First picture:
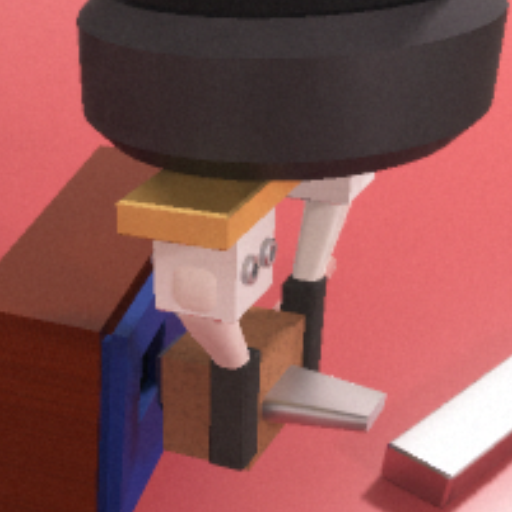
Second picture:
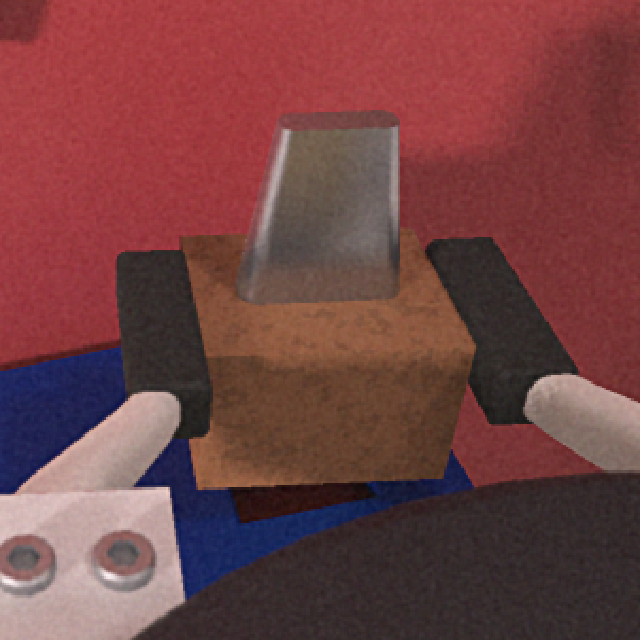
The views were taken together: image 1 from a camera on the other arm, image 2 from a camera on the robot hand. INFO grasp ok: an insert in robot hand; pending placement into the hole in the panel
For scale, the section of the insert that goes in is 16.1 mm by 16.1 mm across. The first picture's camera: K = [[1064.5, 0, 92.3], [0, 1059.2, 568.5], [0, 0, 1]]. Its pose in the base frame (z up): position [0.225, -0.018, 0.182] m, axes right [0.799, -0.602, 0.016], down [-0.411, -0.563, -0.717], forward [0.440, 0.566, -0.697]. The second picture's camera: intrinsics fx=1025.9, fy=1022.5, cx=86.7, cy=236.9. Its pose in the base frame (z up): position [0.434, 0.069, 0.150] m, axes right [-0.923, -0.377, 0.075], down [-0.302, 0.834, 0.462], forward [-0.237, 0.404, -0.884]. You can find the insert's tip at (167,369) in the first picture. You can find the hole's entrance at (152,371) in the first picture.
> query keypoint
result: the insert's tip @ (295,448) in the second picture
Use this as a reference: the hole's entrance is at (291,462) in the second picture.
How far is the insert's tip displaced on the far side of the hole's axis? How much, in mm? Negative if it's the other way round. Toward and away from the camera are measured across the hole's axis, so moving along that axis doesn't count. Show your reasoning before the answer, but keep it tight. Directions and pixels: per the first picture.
The first picture: tip at (167,369), hole at (152,371)
The second picture: tip at (295,448), hole at (291,462)
Let g be the gap along the axis, d the offset away from the first picture's camera, and s the offset downward in the first picture
s ≈ -1.1 mm
In the first picture it looks 3.3 mm out along the axis: 0.98 g + 0.22 d = 3.3
In the second picture it looks 0.8 mm across the axis (right is positive): -0.91 d + 0.42 s = 0.8
Solving: g = 3.7 mm, d = -1.4 mm
So: -1.4

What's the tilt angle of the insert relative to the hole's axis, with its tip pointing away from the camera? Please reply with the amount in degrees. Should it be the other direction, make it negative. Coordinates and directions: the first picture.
11

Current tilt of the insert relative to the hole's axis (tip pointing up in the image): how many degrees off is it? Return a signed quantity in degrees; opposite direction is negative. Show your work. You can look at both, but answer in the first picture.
Tip at (167,369)
30 mm back along its center line: (288,394)
If it were straight, that would be at (293,395)
The difference has a component of 0.1 px down in the image
At about 4.53 px/mm, that's 0.1 / 4.53 = 0.0 mm
Its tail end leans asin(0.0 / 30) = 0° that way
So: 0

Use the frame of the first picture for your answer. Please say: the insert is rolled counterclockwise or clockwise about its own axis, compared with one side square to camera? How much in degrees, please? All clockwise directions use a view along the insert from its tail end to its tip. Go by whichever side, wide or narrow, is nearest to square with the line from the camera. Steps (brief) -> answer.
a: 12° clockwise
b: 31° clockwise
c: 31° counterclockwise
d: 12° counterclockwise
Across its tip, its midline runs from (166,347) to (167,390)
Square to the camera, that would run from (172,344) to (161,393)
So it's rolled about 31° counterclockwise
So: c

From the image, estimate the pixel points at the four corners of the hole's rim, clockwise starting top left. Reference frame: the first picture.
(165,319), (160,382), (138,422), (142,358)

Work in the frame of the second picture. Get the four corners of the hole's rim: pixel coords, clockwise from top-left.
(215,434), (336,409), (376,493), (241,521)

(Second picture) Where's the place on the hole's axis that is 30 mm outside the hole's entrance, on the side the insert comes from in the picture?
(266,279)

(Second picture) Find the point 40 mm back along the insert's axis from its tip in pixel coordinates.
(328,196)

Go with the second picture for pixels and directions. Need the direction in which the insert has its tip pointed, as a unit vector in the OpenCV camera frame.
[0.02, 0.83, 0.56]

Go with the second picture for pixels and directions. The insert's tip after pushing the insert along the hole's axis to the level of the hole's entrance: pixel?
(298,469)

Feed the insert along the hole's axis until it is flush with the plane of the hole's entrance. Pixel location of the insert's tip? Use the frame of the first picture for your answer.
(151,366)

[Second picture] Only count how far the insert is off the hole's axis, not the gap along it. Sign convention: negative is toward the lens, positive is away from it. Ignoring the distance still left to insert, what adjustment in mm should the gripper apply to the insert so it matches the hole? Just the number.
1.6

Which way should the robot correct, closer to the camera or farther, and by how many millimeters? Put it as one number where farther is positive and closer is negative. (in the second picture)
+1.6 mm
